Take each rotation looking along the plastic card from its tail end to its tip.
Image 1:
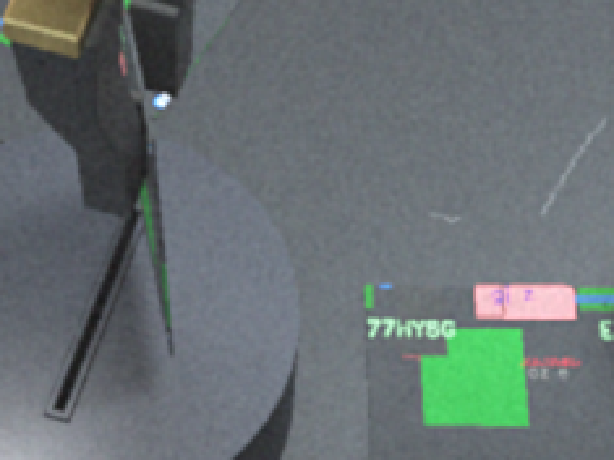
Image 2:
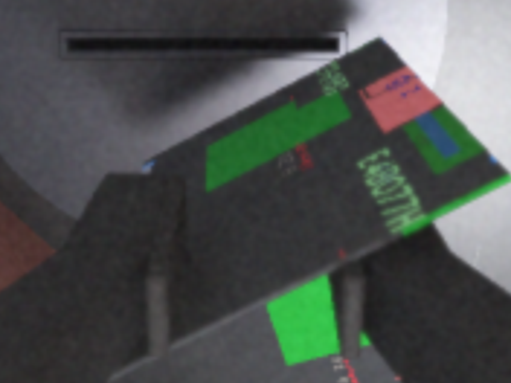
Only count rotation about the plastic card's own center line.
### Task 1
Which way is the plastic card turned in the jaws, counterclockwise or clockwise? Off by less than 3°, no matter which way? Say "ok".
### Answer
Counterclockwise

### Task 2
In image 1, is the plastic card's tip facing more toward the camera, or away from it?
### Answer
Away

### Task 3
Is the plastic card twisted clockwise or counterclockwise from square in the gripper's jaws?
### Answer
Counterclockwise
